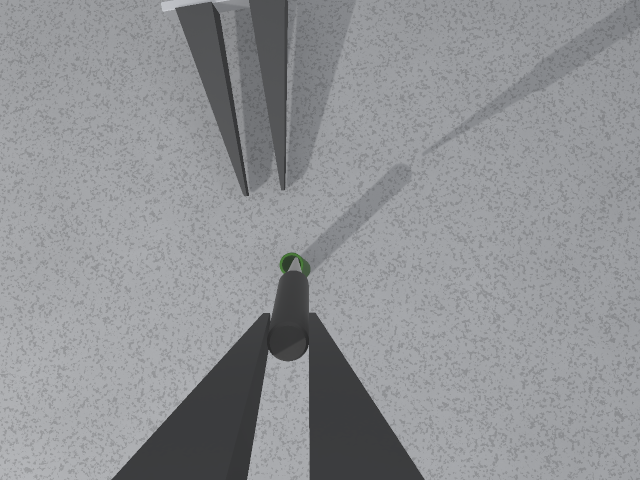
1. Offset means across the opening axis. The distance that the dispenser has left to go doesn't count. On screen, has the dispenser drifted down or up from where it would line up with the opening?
Up

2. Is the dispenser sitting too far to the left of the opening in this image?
No

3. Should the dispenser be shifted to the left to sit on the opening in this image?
Yes

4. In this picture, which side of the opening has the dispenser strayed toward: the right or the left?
It has strayed toward the right.

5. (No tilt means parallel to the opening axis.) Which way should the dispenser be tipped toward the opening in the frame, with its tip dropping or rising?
dropping

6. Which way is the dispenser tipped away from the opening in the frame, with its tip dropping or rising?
rising

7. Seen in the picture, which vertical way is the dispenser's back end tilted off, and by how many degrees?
Down, 18°

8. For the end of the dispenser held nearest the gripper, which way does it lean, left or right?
right

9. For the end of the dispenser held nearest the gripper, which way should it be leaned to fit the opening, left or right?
left

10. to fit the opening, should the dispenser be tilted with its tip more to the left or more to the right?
right
